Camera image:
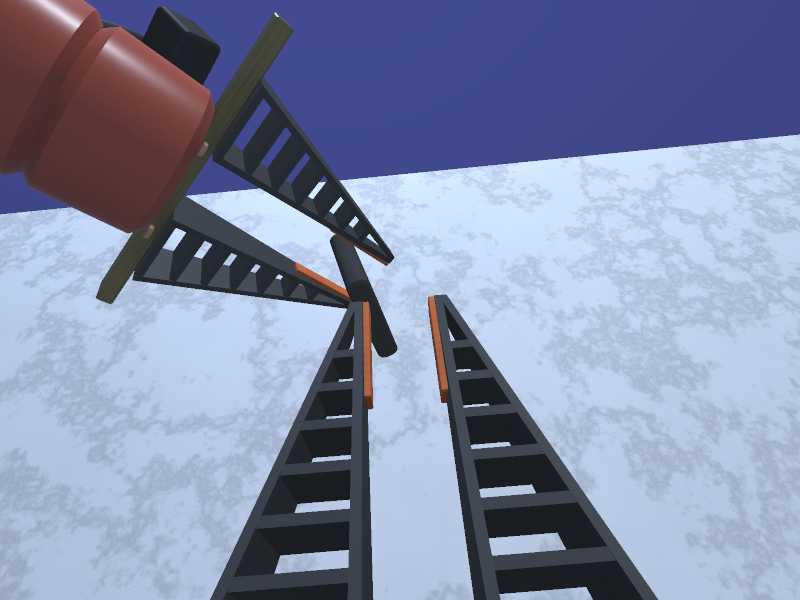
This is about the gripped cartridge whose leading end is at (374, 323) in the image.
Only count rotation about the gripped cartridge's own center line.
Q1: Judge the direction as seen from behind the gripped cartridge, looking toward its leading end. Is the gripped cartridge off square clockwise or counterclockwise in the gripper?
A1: counterclockwise
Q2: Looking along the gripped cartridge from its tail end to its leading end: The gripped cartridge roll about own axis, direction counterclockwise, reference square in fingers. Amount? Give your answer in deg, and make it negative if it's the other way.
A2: 30
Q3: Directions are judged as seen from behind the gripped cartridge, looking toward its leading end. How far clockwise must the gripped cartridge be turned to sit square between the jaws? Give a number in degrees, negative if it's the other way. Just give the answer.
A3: 30
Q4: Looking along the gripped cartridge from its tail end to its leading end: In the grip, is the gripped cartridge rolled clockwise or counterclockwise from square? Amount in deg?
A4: counterclockwise, 30°
